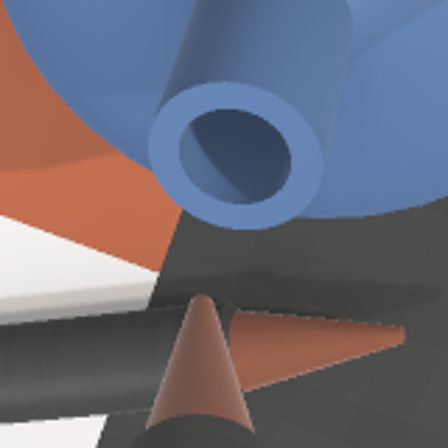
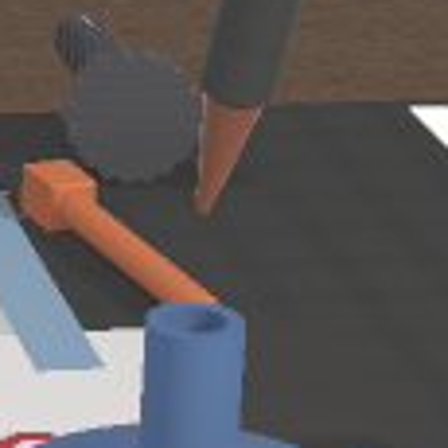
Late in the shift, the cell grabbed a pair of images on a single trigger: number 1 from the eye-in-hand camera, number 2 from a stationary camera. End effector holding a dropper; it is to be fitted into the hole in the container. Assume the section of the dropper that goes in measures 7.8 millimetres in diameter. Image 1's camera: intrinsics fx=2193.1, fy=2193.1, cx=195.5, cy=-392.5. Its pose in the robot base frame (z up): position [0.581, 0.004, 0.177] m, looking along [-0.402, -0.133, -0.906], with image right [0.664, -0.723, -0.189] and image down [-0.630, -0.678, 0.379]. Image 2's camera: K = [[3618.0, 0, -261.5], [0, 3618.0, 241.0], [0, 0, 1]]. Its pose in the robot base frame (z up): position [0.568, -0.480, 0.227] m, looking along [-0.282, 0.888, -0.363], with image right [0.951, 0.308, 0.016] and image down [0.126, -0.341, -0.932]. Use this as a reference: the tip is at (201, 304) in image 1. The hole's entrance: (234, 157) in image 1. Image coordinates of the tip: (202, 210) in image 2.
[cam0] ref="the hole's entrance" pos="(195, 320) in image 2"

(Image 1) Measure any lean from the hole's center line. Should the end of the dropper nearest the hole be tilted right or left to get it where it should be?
right

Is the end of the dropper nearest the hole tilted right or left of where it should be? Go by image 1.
left

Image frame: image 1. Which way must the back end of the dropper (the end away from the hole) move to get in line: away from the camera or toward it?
Away from the camera

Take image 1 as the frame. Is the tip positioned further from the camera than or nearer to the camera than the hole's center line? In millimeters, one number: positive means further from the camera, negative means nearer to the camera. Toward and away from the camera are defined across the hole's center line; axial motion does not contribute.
0

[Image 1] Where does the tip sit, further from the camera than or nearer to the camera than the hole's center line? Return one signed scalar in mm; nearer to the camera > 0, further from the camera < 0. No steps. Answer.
0
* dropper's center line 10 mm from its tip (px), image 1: (200, 400)
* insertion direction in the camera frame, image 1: [0.19, -0.38, 0.91]
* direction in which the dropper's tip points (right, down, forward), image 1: [0.01, -0.29, 0.96]
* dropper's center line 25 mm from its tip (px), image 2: (250, 37)
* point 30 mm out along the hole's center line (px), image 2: (210, 102)
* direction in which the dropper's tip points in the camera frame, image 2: [-0.18, 0.87, 0.46]
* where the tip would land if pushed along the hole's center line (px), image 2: (194, 322)
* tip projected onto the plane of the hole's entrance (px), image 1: (241, 162)

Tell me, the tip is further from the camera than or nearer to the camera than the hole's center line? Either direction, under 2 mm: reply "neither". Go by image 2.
neither
